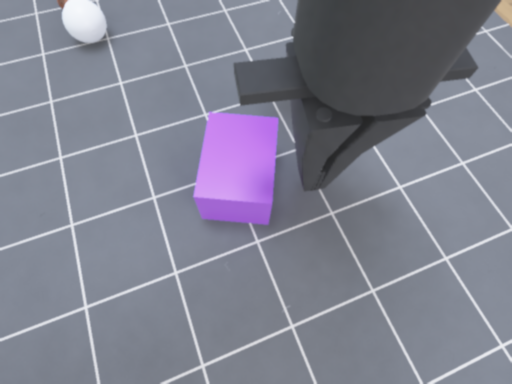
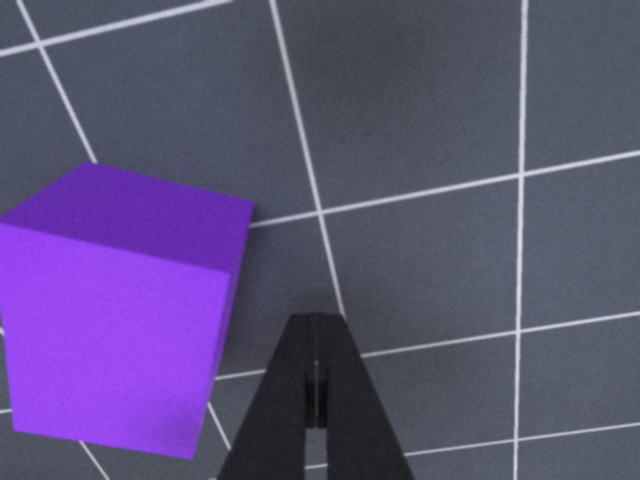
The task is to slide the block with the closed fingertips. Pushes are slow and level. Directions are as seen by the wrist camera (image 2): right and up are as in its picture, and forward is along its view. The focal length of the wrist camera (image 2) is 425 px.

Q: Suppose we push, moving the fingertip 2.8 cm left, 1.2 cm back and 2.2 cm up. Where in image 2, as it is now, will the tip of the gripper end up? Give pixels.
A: [195, 250]

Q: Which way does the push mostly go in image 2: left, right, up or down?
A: left

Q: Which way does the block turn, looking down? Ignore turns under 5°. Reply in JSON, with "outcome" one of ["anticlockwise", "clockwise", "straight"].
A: {"outcome": "anticlockwise"}

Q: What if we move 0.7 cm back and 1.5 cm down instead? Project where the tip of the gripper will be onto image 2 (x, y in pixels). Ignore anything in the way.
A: [316, 403]

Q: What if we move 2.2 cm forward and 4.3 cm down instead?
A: [317, 456]
